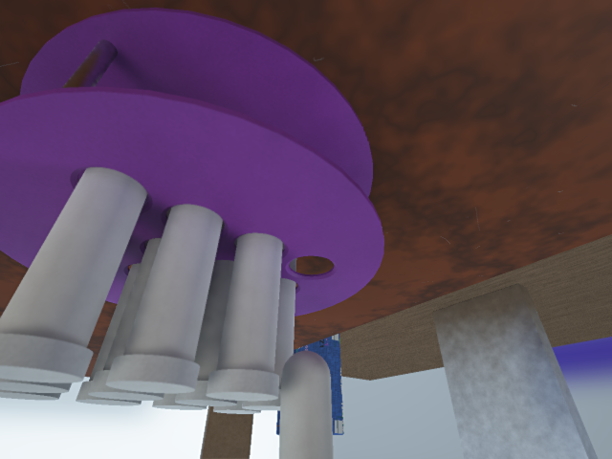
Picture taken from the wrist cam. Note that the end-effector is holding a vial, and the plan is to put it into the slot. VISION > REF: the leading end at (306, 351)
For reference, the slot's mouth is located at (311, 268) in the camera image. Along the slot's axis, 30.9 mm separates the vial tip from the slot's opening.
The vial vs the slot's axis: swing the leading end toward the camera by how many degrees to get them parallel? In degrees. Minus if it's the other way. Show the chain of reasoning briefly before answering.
If it were straight, the vial would be seen about 77° from end-on
It's seen about 83° from end-on
Its back end leans 83 - 77 = 6° away from the camera, so its leading end points toward the camera
=> -6
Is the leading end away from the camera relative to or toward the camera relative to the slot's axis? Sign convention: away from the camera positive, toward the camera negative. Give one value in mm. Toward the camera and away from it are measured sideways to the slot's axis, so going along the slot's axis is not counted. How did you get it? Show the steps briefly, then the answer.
Leading end at (306, 351), slot at (311, 268)
Gap along the axis ≈ 30.9 mm
Pushed straight in, it lands at (307, 269)
Its miss has a component of 0.5 px away from the camera
Scale that way ≈ 1.17 px/mm
Offset = 0.5 / 1.17 = 0.4 mm
=> +0.4
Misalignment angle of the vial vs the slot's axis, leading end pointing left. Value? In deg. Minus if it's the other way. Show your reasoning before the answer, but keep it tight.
Leading end at (306, 351)
20 mm back along its center line: (306, 420)
If it were straight, that would be at (305, 420)
The difference has a component of 0.9 px right
At about 3.29 px/mm, that's 0.9 / 3.29 = 0.3 mm
Its back end leans asin(0.3 / 20) = 1° that way, so its leading end points left
=> +1
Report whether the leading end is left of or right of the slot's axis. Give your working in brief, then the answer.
Leading end at (306, 351), slot at (311, 268)
Gap along the axis ≈ 30.9 mm
Pushed straight in, it lands at (307, 269)
Its miss has a component of 4.3 px left
Scale that way ≈ 2.54 px/mm
Offset = 4.3 / 2.54 = 1.7 mm
=> Left
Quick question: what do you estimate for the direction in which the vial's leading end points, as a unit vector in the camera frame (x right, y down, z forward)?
[0.00, -0.88, 0.48]
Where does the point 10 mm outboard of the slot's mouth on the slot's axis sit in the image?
(311, 292)
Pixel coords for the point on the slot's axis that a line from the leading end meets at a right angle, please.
(310, 351)
